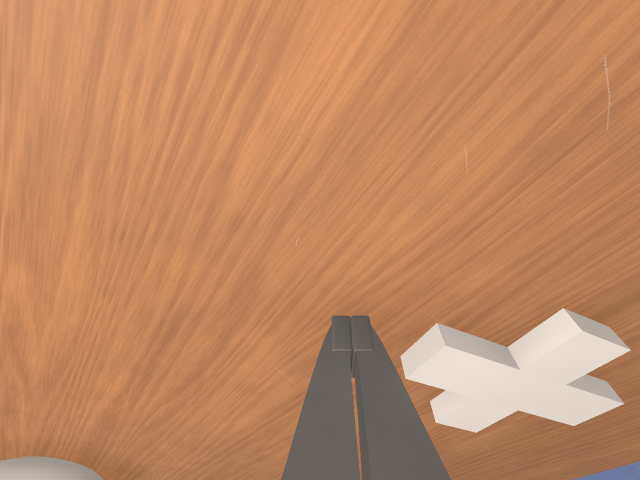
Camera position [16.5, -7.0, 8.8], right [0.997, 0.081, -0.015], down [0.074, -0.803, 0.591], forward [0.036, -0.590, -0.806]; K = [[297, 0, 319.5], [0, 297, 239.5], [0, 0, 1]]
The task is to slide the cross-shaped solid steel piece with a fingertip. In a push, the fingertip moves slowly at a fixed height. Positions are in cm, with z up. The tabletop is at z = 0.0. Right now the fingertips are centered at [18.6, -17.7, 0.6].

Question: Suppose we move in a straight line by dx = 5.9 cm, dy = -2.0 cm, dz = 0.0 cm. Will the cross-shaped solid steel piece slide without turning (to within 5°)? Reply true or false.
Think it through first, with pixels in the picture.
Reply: The push goes from [349, 329] to [465, 364].
In the picture, it goes mostly right.
The center of mass is at [513, 380].
The push's line passes through the center of mass.
Pushing right, through the center of mass, slides it with almost no turn.
Answer: true
